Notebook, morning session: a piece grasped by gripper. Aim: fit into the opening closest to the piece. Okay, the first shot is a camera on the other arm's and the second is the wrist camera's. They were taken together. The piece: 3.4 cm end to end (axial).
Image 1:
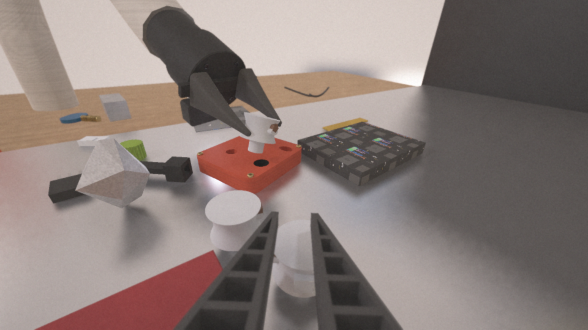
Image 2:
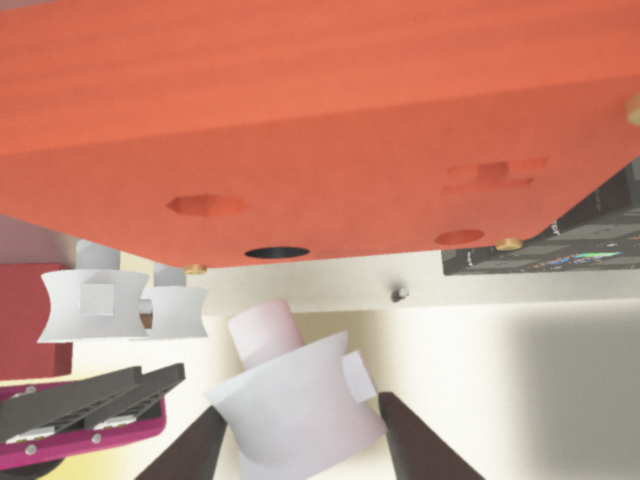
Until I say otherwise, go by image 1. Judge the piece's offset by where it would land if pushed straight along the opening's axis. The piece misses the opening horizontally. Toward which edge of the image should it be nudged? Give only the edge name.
right
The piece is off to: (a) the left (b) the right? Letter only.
a
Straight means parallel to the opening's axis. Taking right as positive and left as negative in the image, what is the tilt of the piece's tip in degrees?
-14°
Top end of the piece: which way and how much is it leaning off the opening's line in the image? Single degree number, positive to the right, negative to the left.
14°
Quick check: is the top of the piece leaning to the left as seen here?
No.
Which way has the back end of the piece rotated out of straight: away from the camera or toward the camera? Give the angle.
Away from the camera, 15°
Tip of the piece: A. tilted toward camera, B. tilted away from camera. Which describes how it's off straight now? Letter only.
A
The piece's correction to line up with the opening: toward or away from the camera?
Away
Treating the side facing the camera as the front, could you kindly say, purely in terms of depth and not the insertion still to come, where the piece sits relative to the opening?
In front of it
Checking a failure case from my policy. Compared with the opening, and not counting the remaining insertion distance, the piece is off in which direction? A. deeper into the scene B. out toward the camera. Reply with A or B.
B
